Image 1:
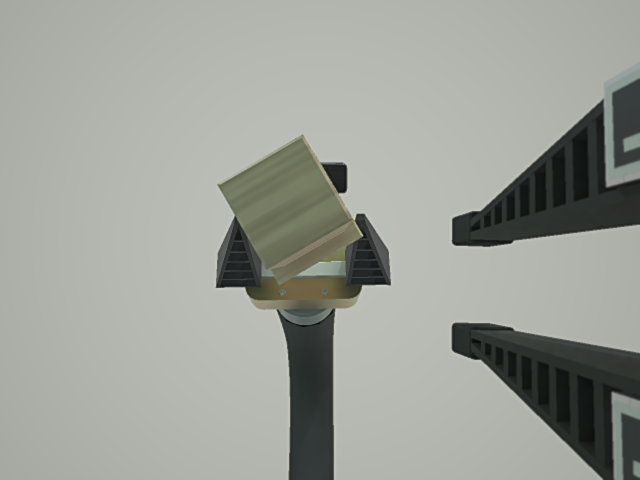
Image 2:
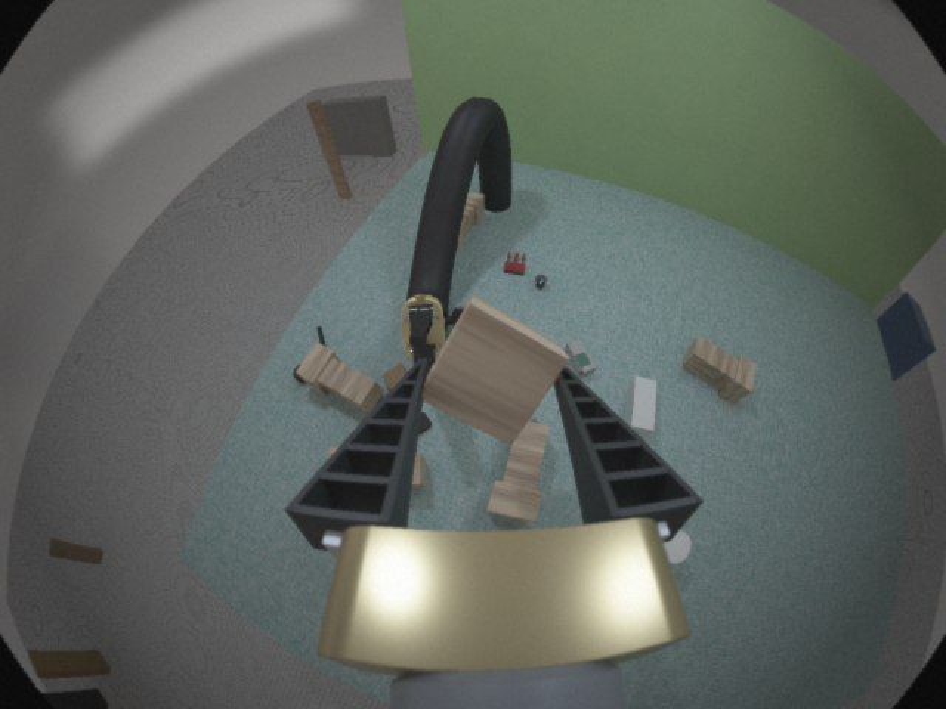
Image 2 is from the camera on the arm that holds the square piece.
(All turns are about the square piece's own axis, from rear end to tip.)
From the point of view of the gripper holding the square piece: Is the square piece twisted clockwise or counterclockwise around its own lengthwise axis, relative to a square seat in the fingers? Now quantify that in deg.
Clockwise, 29.3°
